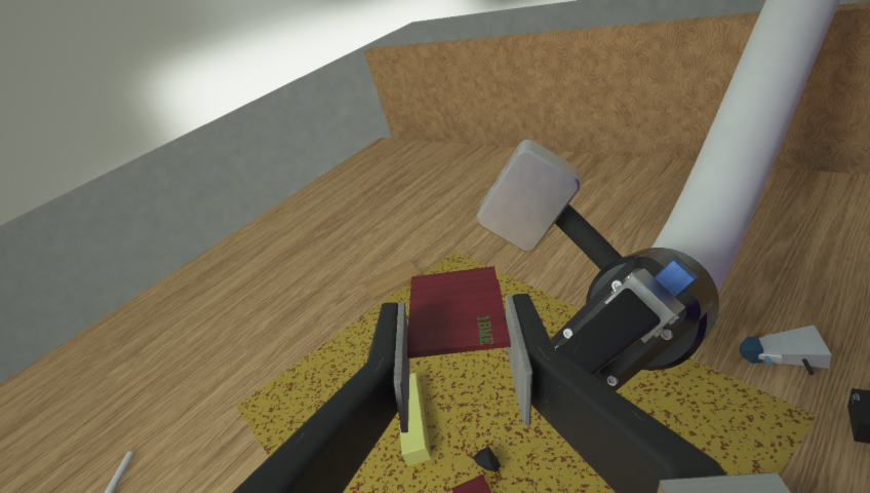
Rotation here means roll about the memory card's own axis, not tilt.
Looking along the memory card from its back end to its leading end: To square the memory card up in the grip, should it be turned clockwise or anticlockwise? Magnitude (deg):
5 degrees clockwise
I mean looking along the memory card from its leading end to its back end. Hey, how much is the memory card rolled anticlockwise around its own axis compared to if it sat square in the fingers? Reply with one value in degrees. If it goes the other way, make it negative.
-5
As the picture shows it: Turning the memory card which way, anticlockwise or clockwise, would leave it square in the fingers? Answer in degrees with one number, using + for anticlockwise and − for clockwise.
-5
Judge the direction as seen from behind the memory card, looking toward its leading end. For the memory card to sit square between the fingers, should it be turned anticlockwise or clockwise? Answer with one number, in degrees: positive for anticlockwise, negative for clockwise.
-5
